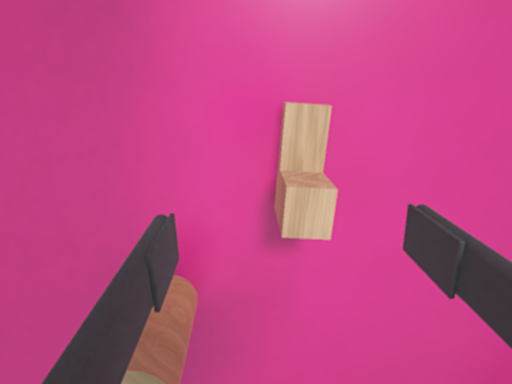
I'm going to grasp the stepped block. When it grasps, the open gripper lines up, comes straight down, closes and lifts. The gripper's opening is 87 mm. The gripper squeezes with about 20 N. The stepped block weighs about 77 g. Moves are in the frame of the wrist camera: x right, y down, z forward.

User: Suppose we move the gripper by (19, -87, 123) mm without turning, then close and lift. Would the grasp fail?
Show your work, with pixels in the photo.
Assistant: Open fingertips: (241, 99) and (355, 95)
Their height above the table: 32 mm
Way in: clear.
Between the pads: nothing. They close 16 mm short of it.
Answer: Yes
